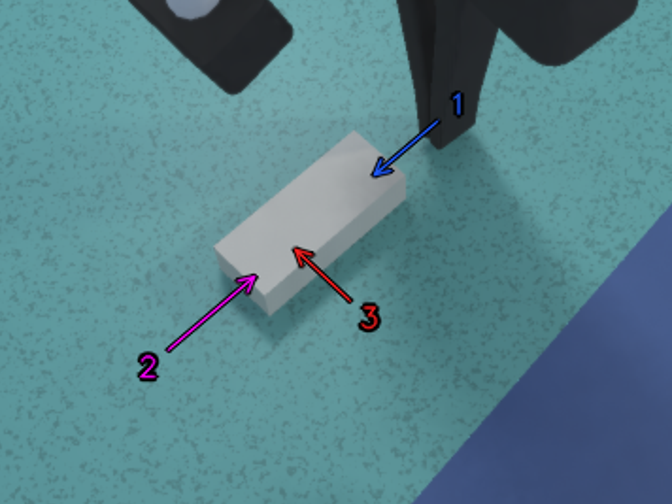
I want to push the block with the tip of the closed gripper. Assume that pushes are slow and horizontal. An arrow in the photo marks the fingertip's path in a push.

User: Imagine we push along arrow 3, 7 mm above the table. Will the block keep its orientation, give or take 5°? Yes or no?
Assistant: No
